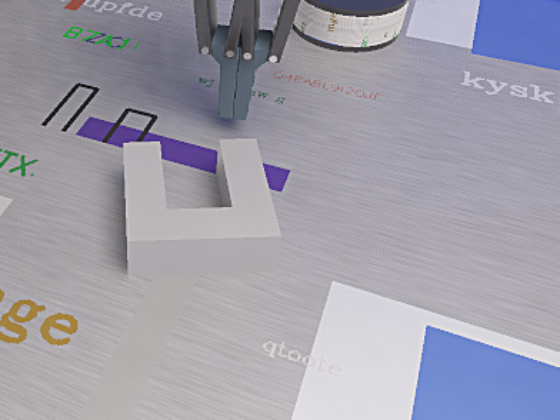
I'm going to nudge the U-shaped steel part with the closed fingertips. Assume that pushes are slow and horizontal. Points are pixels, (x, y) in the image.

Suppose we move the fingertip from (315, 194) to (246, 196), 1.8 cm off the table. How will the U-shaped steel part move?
It slides along with almost no turn.
